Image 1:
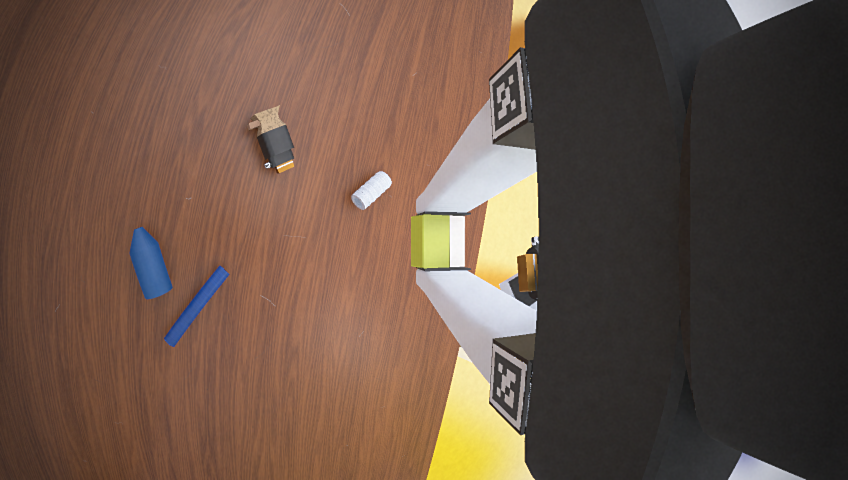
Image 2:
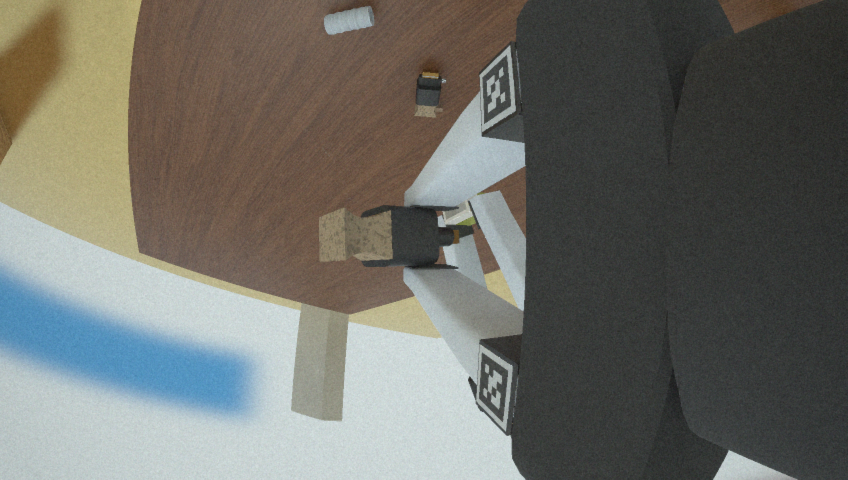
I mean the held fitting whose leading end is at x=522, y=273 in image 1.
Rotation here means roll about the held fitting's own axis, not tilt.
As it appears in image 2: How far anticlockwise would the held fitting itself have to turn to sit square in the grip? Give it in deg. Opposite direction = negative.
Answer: -5.0

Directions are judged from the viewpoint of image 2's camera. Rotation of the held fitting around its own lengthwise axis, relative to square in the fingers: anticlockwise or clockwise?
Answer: Anticlockwise

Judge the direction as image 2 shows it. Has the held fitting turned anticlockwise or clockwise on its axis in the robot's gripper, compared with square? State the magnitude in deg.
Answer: 5.0 deg anticlockwise

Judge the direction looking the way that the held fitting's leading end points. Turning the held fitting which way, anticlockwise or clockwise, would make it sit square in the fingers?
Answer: Clockwise
